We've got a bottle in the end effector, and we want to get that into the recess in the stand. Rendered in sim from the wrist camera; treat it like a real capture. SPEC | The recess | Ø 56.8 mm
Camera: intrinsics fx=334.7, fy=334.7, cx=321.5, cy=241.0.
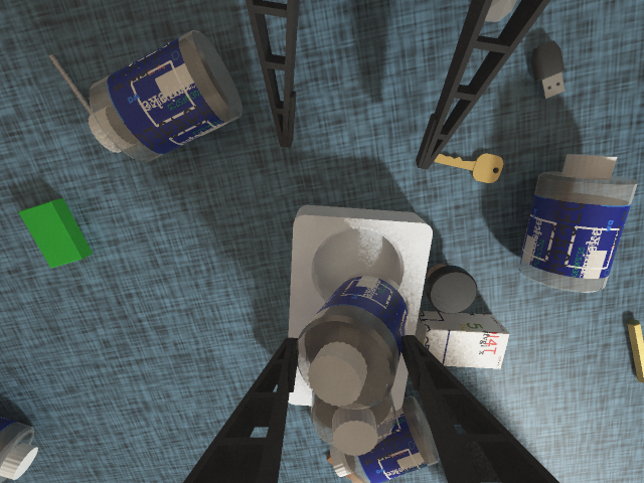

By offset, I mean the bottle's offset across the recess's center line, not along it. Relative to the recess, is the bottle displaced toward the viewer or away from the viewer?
Away from the viewer
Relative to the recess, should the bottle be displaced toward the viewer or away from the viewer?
Toward the viewer
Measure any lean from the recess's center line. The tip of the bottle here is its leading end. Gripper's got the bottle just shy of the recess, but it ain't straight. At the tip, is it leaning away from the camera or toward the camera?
Away
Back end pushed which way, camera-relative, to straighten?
Away from the camera.
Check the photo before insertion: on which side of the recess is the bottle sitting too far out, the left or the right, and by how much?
The right, 3.4 mm
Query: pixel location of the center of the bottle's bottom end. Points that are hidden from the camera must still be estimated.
(371, 306)
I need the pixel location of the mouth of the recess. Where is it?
(357, 271)
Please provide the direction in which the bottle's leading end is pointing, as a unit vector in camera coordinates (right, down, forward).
[0.34, -0.22, 0.92]
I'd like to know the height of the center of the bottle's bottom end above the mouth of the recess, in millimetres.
9.2 mm
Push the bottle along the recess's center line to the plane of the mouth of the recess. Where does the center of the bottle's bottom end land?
(369, 300)
